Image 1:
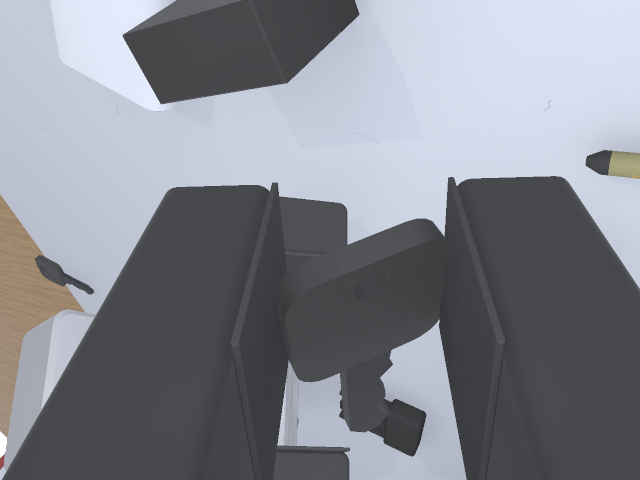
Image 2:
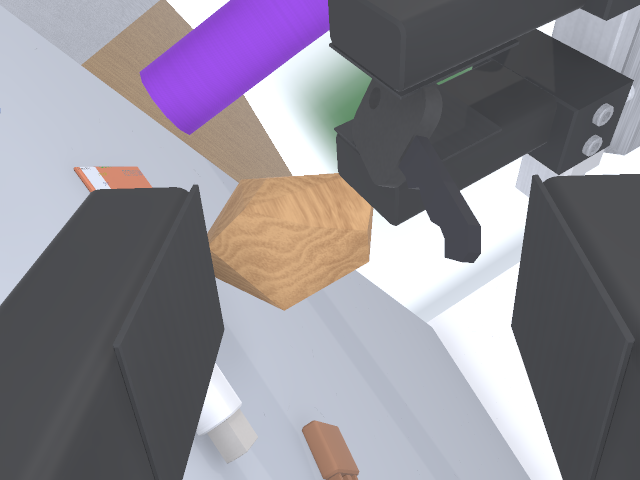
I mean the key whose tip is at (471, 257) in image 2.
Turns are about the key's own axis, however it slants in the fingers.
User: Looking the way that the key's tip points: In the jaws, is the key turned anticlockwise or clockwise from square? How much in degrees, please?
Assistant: anticlockwise, 26 degrees
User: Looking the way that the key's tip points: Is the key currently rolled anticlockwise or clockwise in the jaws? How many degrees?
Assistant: anticlockwise, 26 degrees
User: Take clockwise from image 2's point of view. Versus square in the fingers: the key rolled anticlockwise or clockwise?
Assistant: clockwise
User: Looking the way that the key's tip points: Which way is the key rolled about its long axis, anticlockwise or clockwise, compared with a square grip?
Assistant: anticlockwise
